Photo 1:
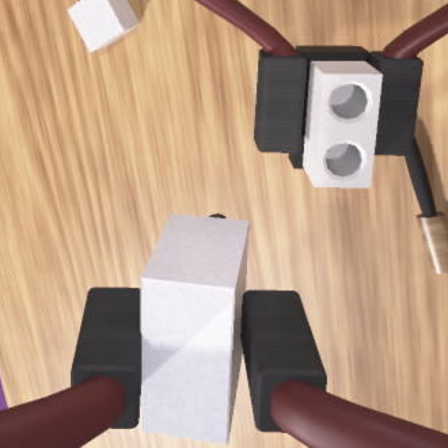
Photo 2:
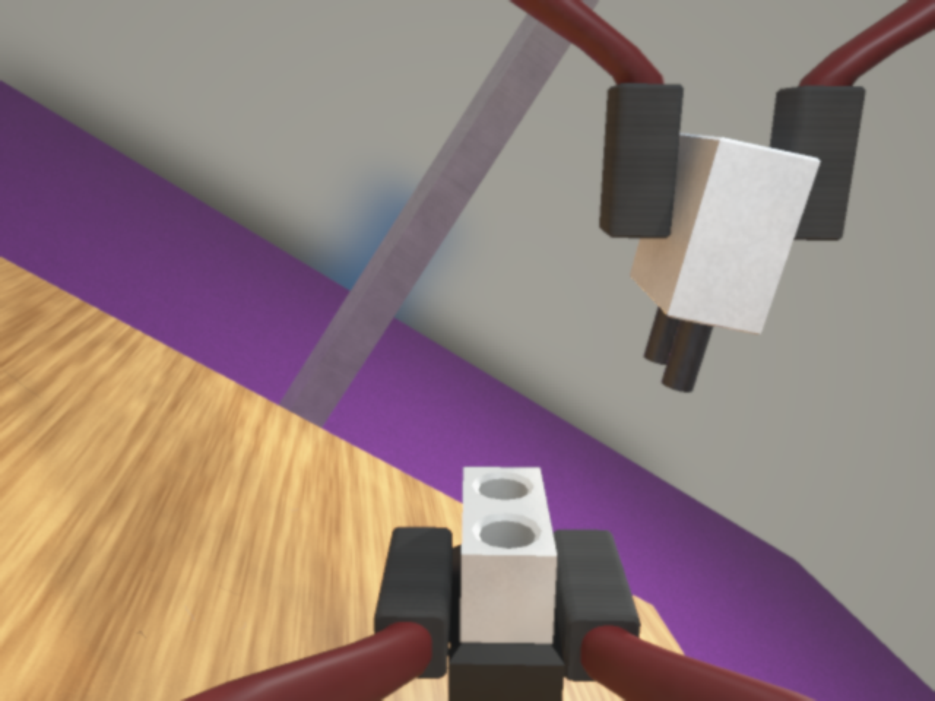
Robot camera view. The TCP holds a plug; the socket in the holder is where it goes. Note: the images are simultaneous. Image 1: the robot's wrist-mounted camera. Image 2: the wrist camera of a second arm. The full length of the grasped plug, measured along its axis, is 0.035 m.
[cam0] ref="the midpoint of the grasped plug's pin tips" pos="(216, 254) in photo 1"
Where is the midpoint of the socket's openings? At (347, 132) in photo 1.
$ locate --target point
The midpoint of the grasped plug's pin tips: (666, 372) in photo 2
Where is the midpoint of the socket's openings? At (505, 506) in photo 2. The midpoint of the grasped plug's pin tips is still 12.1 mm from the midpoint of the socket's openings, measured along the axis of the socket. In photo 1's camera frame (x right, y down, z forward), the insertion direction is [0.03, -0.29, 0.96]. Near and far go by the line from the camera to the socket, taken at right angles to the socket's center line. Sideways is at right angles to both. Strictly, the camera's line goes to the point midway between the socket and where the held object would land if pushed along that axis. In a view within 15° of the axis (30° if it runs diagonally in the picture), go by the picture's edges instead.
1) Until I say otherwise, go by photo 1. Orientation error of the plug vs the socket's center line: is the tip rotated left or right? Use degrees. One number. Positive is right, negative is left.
10
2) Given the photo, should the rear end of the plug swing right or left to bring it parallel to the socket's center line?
Right
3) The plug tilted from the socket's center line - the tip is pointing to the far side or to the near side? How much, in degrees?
Far side, 5°
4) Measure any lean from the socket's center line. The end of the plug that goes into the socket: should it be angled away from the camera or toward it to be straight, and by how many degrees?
Toward the camera, 5°
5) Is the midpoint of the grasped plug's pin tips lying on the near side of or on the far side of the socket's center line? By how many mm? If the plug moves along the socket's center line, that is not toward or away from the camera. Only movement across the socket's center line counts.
Far side, 8.6 mm
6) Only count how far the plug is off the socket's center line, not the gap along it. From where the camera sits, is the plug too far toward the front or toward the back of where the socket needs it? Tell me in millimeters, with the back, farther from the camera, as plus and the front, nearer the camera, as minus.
+8.6 mm
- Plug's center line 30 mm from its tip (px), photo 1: (190, 345)
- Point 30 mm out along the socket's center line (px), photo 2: (511, 284)
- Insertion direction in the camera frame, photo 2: [-0.01, 0.96, 0.29]
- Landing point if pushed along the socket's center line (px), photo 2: (659, 444)
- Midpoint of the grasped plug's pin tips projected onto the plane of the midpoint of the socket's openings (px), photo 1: (212, 226)
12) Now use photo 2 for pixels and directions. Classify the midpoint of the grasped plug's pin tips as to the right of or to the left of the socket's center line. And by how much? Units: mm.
Right, 21.5 mm
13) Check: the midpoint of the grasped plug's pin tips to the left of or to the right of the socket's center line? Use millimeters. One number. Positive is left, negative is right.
-21.5
